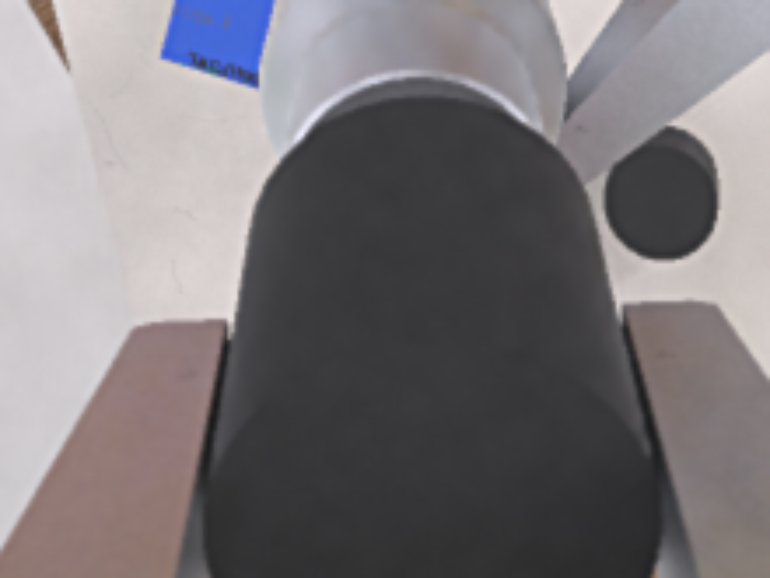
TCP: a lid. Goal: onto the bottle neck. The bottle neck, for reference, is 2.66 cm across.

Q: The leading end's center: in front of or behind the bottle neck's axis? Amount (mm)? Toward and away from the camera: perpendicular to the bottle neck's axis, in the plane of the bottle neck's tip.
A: 0.2 mm in front
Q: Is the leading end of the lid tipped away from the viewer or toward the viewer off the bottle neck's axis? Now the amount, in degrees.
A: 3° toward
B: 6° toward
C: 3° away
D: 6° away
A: B
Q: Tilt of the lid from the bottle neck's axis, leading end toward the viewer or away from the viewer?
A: Toward
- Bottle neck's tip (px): [417, 203]
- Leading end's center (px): [422, 250]
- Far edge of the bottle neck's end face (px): [421, 325]
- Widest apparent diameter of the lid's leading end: 349 px
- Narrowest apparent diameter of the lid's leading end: 299 px
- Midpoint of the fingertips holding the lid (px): [425, 332]
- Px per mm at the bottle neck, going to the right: 10.5
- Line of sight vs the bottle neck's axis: 28°
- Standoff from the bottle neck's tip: 8.9 mm
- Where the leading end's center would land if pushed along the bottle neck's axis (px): [421, 201]
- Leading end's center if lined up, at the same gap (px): [418, 252]
